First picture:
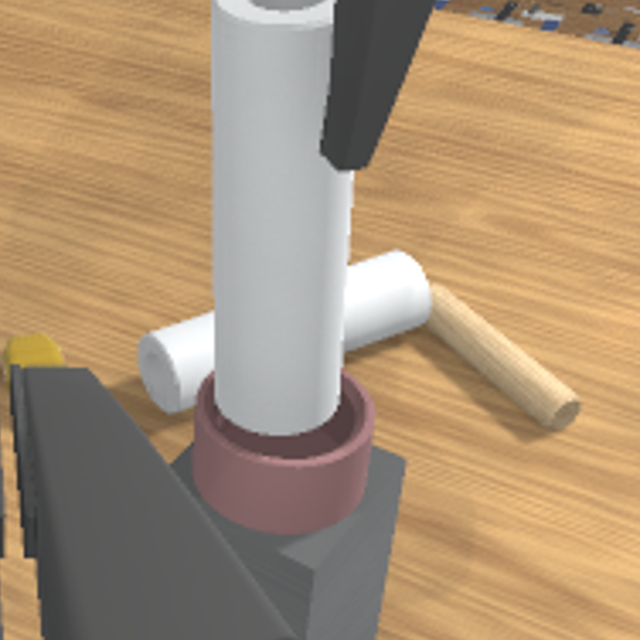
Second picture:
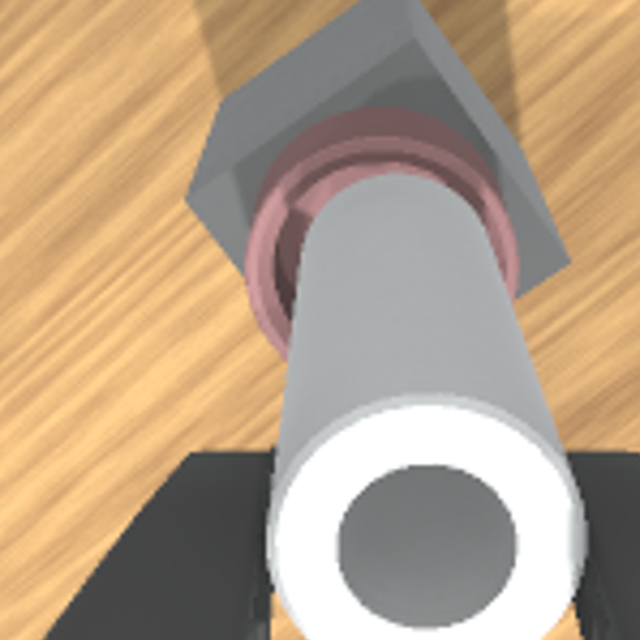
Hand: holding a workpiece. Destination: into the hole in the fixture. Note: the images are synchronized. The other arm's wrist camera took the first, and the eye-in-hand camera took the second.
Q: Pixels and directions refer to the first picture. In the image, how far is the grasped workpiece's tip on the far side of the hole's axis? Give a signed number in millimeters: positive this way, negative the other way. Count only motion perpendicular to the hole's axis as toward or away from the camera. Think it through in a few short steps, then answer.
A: The first picture: tip at [276, 393], hole at [284, 405]
The second picture: tip at [396, 268], hole at [381, 272]
Let g be the gap along the axis, d the offset away from the first picture's camera, and s the offset to the right in the first picture
s ≈ -1.7 mm
In the first picture it looks 2.0 mm out along the axis: 0.76 g + 0.65 d = 2.0
In the second picture it looks 1.8 mm across the axis (right is positive): 0.85 d - 0.52 s = 1.8
Solving: g = 1.7 mm, d = 1.1 mm
So: +1.1
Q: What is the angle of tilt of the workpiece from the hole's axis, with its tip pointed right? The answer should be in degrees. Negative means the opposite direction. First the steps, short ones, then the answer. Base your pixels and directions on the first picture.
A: Tip at [276, 393]
50 mm back along its center line: [282, 171]
If it were straight, that would be at [297, 168]
The difference has a component of 14.6 px left
At about 6.1 px/mm, that's 14.6 / 6.1 = 2.4 mm
Its tail end leans asin(2.4 / 50) = 3° that way, so its tip points right
So: +3
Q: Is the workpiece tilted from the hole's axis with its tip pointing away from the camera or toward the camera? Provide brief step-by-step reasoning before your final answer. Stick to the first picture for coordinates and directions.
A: Tip at [276, 393]
50 mm back along its center line: [282, 171]
If it were straight, that would be at [297, 168]
The difference has a component of 4.1 px toward the camera
At about 3.11 px/mm, that's 4.1 / 3.11 = 1.3 mm
Its tail end leans asin(1.3 / 50) = 1° that way, so its tip points away from the camera
So: away
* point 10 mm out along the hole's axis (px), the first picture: [288, 364]
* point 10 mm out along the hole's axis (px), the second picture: [383, 297]
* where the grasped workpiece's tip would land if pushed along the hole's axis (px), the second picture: [396, 264]
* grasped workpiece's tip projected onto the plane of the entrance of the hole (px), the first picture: [275, 400]
